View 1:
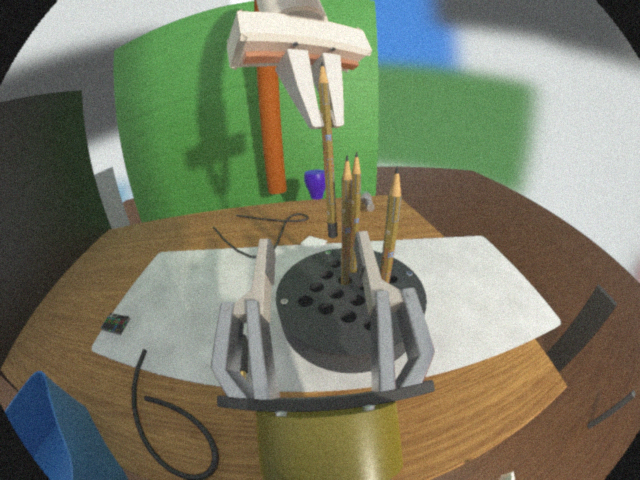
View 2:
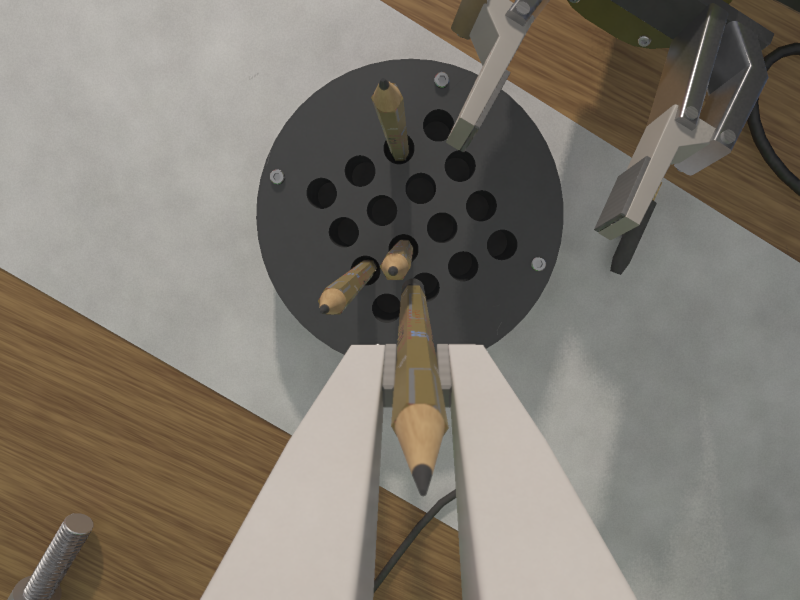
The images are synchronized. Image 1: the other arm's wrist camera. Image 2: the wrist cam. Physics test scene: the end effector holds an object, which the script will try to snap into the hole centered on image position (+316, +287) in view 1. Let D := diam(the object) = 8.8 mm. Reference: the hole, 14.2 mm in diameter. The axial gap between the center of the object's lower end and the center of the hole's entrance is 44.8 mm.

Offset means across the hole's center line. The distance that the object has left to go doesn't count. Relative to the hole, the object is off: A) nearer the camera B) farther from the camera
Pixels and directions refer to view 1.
B
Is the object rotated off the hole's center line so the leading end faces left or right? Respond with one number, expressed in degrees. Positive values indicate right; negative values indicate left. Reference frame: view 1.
2
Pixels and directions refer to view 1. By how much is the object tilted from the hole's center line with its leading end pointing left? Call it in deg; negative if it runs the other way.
-2
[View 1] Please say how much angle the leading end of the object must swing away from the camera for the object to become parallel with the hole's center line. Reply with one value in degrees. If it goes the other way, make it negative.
1
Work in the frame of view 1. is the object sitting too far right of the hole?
yes
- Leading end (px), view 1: (333, 236)
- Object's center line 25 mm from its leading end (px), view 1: (331, 210)
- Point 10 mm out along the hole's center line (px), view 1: (316, 279)
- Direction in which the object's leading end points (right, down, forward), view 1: [0.06, 0.86, 0.50]
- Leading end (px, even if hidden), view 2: (412, 289)
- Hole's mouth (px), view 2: (463, 266)
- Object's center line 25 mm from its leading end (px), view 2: (413, 301)
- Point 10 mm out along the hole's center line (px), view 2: (465, 268)
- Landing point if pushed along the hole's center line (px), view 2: (413, 277)
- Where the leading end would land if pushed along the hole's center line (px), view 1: (333, 275)
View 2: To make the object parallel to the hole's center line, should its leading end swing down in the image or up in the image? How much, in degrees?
2 degrees down
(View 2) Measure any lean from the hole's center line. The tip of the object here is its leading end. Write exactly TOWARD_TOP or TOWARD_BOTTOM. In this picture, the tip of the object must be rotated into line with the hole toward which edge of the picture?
TOWARD_BOTTOM
